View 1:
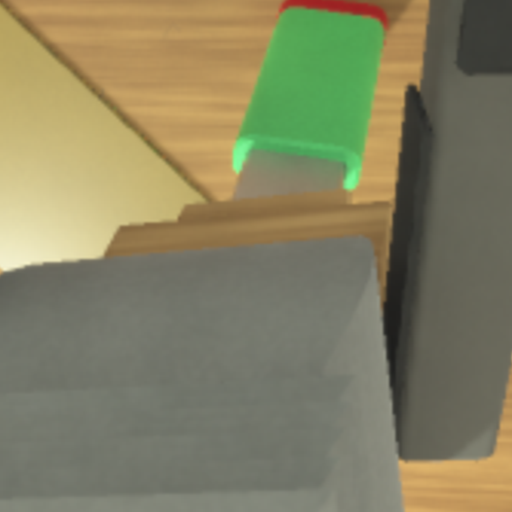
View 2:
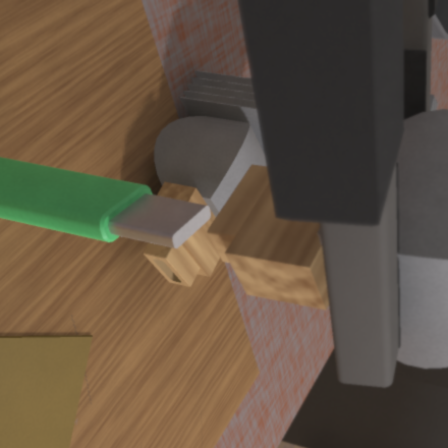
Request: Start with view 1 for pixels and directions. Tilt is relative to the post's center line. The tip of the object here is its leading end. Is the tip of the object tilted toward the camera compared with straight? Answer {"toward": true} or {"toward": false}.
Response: {"toward": false}
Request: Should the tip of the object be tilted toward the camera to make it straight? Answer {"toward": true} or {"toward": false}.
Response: {"toward": true}
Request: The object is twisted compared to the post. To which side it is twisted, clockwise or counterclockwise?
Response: Counterclockwise
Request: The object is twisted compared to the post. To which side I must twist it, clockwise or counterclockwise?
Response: Clockwise
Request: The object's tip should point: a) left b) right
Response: a
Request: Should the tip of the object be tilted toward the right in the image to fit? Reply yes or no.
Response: no
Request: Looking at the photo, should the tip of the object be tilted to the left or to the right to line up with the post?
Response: To the left.
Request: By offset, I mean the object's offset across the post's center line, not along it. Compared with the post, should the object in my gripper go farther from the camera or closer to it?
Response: It should go farther from the camera.
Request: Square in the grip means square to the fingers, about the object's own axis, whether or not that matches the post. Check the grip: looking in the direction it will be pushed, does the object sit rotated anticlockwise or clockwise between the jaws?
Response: It sits rotated anticlockwise between the jaws.
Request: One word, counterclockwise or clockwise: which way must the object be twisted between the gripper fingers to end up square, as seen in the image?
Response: clockwise
